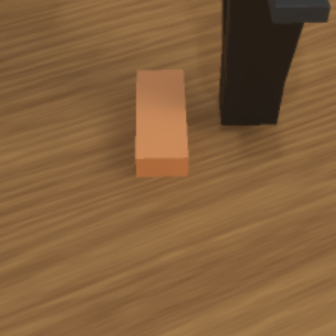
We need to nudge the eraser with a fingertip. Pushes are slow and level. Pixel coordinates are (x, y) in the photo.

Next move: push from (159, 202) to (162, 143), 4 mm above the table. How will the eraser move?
It slides along with almost no turn.
